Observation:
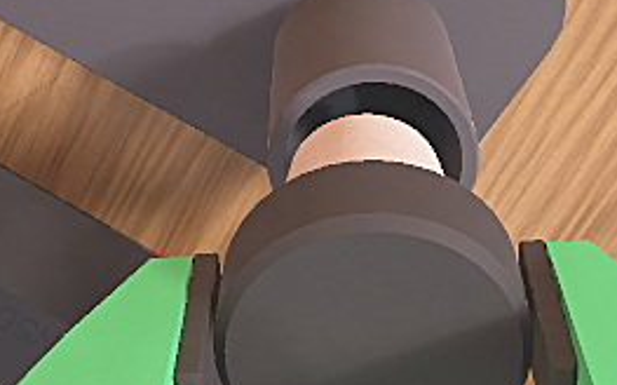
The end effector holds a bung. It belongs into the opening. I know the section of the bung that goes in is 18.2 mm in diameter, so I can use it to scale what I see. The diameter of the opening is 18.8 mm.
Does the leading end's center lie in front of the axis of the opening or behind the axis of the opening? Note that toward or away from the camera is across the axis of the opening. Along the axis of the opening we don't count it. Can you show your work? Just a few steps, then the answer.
Leading end at (365, 181), opening at (373, 163)
Gap along the axis ≈ 7.0 mm
Pushed straight in, it lands at (361, 147)
Its miss has a component of 16.5 px toward the viewer
Scale that way ≈ 8.48 px/mm
Offset = 16.5 / 8.48 = 1.9 mm
Answer: in front
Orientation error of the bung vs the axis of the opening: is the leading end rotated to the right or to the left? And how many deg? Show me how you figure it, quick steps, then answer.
Leading end at (365, 181)
20 mm back along its center line: (371, 309)
If it were straight, that would be at (376, 301)
The difference has a component of 5.7 px to the left
At about 12.01 px/mm, that's 5.7 / 12.01 = 0.5 mm
Its back end leans asin(0.5 / 20) = 1° that way, so its leading end points to the right
Answer: 1° right
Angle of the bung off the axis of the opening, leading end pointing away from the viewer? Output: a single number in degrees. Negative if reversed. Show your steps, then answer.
Leading end at (365, 181)
20 mm back along its center line: (371, 309)
If it were straight, that would be at (376, 301)
The difference has a component of 8.0 px away from the viewer
At about 10.13 px/mm, that's 8.0 / 10.13 = 0.8 mm
Its back end leans asin(0.8 / 20) = 2° that way, so its leading end points toward the viewer
Answer: -2
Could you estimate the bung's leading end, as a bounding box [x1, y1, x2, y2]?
[289, 114, 441, 244]
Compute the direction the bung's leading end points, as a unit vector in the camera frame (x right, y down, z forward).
[0.02, -0.39, 0.92]
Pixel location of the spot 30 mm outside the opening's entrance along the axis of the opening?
(392, 341)
